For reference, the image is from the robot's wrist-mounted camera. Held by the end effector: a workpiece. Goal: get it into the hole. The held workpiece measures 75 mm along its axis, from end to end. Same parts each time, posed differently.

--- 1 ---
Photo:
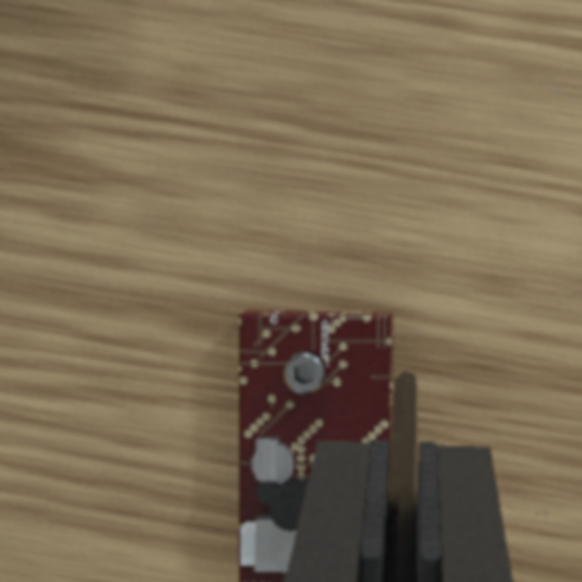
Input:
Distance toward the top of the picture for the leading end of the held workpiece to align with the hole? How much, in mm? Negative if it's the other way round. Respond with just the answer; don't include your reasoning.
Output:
-6

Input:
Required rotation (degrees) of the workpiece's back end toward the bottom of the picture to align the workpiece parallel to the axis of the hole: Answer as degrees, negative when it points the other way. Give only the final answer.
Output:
-6

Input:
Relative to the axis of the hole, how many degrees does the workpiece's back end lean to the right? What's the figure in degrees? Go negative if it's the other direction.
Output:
3

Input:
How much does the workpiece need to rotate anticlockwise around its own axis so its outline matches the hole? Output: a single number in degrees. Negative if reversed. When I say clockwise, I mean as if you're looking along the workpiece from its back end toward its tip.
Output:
-11

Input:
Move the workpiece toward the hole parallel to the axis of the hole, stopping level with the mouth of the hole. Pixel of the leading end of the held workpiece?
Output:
x=422, y=338

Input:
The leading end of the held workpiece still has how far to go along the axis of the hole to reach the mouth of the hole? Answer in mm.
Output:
Can't tell exactly when looking along the axis: roughly 34 to 60 mm. A side view would help.

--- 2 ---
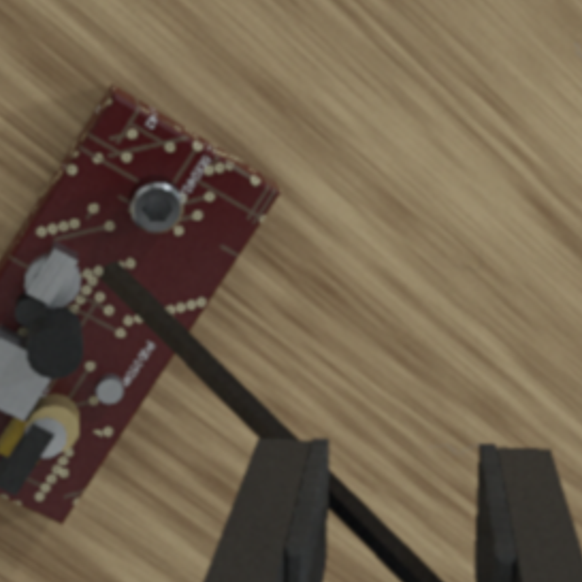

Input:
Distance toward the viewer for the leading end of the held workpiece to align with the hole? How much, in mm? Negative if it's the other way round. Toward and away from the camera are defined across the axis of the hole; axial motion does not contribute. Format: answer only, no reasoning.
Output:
3

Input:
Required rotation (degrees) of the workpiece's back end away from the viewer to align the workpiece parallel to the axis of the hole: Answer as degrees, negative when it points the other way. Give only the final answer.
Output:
-20

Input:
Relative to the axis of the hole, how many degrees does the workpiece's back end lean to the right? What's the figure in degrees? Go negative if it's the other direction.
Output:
23

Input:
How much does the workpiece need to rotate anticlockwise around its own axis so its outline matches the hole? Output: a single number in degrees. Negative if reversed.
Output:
-14

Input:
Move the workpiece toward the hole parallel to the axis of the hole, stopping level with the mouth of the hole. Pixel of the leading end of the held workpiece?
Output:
x=107, y=241

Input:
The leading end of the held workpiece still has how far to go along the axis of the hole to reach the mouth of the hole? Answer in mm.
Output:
13 mm

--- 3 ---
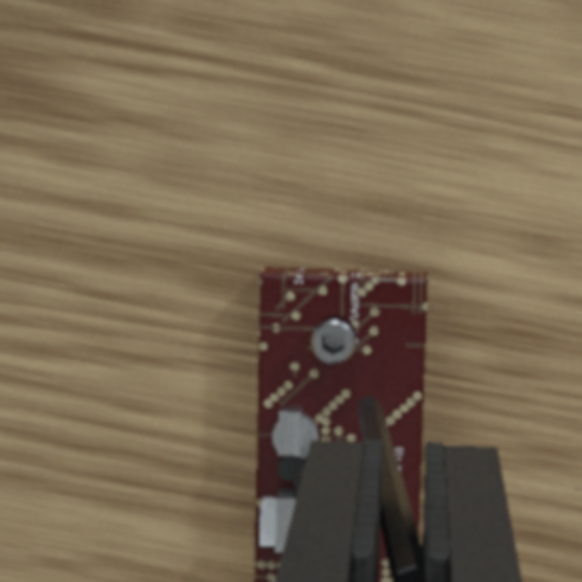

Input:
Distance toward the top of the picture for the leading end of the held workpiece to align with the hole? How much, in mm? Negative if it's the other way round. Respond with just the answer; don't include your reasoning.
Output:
3

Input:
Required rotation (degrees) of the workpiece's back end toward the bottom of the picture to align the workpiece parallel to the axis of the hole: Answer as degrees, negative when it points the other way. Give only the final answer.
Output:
4

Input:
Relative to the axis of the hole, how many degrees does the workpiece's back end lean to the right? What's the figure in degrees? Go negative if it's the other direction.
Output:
5

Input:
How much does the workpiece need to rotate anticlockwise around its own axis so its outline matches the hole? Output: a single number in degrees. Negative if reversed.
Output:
8

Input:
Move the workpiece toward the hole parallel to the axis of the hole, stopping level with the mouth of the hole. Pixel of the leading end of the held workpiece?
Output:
x=375, y=358

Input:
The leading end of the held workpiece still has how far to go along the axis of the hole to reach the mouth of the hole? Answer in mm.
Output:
Can't tell exactly when looking along the axis: roughly 15 to 38 mm. A side view would help.

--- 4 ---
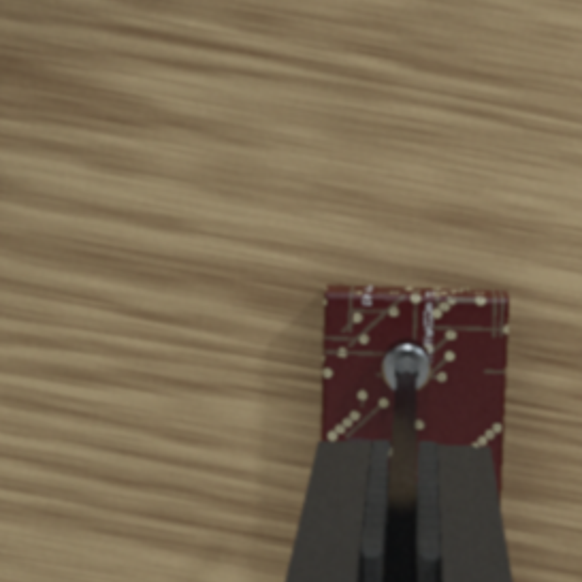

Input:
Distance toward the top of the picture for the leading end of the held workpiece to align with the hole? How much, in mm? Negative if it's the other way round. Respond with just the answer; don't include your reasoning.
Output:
0

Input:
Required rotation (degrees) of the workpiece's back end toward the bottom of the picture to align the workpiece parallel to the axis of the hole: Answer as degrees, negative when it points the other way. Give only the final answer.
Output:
0

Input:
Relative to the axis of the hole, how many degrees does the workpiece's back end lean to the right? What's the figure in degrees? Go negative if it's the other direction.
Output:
0

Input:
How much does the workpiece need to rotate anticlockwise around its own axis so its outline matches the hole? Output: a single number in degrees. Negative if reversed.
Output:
0

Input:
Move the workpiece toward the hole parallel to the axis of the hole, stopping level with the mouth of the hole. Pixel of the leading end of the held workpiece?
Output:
x=406, y=370

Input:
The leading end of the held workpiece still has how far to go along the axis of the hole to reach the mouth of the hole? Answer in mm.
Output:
Can't tell exactly when looking along the axis: roughly 0 to 16 mm. A side view would help.

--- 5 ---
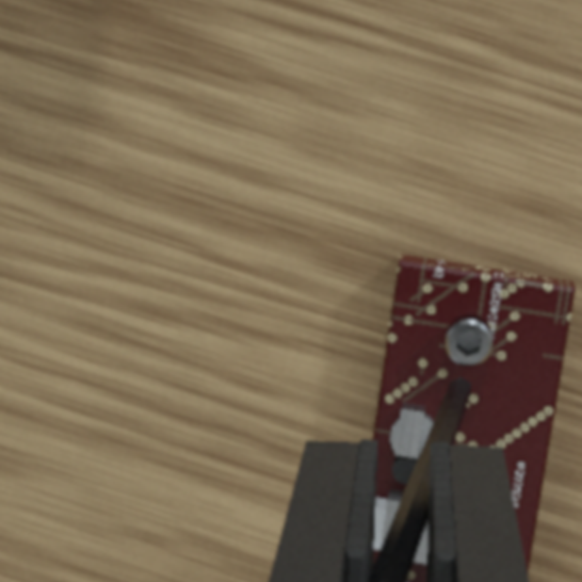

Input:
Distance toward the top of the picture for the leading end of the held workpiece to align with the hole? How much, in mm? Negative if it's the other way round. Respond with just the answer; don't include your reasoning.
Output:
3

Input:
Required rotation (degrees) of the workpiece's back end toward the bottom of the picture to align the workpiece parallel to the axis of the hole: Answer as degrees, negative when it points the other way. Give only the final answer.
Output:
0

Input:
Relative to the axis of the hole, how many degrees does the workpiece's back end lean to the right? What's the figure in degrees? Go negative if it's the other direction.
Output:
-4

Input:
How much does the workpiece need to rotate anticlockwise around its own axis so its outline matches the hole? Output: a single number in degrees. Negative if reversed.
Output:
-7

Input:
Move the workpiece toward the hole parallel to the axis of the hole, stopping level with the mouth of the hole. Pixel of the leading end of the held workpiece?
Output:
x=463, y=362

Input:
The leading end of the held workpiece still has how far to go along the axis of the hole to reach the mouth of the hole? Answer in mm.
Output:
Can't tell exactly when looking along the axis: roughly 2 to 24 mm. A side view would help.

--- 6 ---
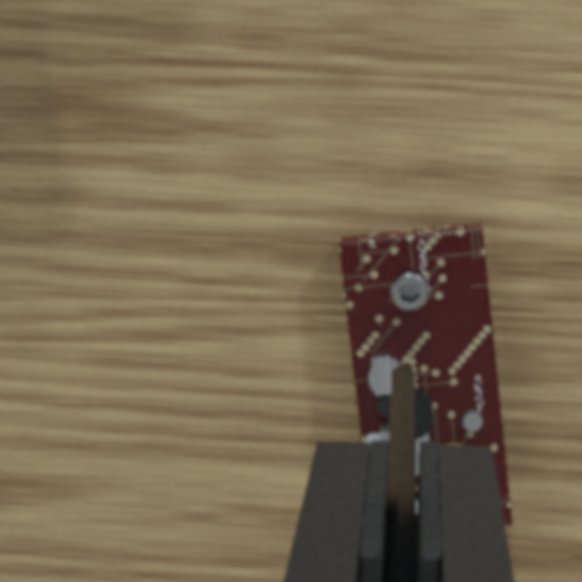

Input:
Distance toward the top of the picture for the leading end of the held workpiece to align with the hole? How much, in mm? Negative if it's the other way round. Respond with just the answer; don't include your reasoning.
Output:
-2

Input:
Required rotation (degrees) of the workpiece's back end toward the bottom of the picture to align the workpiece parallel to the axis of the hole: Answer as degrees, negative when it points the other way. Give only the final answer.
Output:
-1

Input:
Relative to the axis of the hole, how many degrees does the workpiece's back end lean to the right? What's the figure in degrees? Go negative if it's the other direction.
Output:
0

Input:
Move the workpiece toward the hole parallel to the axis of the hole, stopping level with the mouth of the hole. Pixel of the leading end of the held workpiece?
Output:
x=406, y=283

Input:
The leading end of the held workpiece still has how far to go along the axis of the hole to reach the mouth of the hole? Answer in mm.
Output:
Can't tell exactly when looking along the axis: roughly 49 to 76 mm. A side view would help.

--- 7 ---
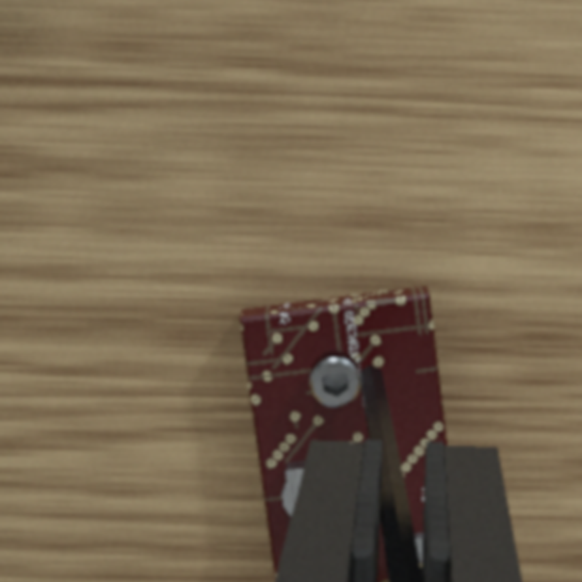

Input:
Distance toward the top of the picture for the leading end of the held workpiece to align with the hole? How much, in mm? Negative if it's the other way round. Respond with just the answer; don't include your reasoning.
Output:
-1

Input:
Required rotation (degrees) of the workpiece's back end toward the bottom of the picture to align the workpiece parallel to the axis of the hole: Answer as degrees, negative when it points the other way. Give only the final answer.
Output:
-2

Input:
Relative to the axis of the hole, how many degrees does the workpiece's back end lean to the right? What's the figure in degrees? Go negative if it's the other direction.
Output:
1

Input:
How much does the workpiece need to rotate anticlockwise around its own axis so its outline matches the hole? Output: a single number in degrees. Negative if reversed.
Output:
6

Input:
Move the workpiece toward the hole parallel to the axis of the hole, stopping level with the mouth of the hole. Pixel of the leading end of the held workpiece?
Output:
x=371, y=375

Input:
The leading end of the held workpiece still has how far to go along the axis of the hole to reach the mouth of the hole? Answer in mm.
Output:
Can't tell exactly when looking along the axis: roughly 0 to 9 mm. A side view would help.

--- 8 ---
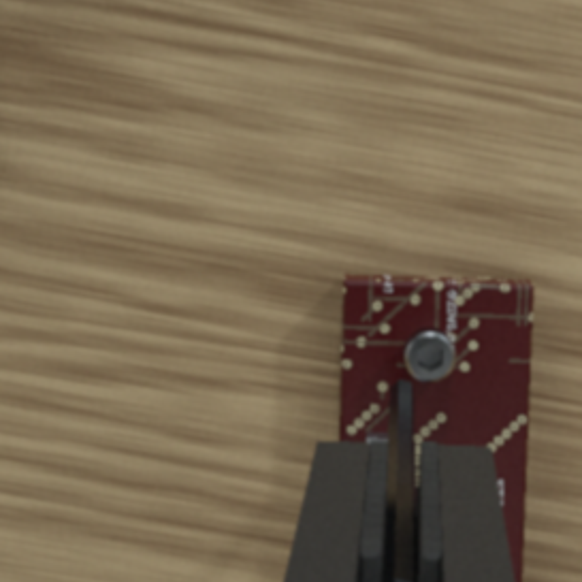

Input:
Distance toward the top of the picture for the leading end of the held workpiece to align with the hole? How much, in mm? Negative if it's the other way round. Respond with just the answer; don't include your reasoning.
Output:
5

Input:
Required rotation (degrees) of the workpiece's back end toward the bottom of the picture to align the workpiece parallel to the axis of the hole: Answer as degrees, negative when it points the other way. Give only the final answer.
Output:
-2

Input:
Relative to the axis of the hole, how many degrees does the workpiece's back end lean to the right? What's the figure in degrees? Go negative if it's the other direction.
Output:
-2

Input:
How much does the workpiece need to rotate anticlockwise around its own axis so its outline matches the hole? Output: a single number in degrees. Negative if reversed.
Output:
-17

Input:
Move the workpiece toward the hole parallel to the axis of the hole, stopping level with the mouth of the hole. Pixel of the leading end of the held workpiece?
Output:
x=402, y=390

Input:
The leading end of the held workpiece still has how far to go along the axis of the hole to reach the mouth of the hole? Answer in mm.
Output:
Can't tell exactly when looking along the axis: roughly 0 to 9 mm. A side view would help.
